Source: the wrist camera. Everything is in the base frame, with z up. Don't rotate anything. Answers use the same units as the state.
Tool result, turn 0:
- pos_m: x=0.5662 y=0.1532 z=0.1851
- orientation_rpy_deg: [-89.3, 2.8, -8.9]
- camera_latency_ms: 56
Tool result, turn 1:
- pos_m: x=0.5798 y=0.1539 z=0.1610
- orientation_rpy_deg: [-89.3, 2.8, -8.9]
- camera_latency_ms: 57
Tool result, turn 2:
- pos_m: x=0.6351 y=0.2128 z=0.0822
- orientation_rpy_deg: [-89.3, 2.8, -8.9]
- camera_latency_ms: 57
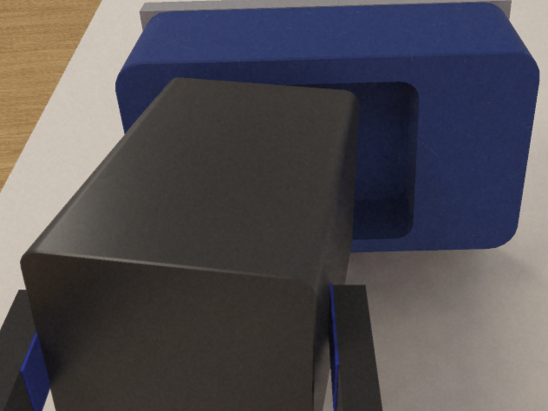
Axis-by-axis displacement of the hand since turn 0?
x=0.0689 y=0.0596 z=-0.1029

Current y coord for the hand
0.2128
